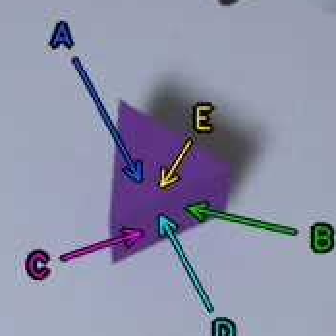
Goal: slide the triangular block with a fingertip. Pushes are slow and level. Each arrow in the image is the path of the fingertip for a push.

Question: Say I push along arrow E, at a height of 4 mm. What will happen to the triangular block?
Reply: It slides along with almost no turn.
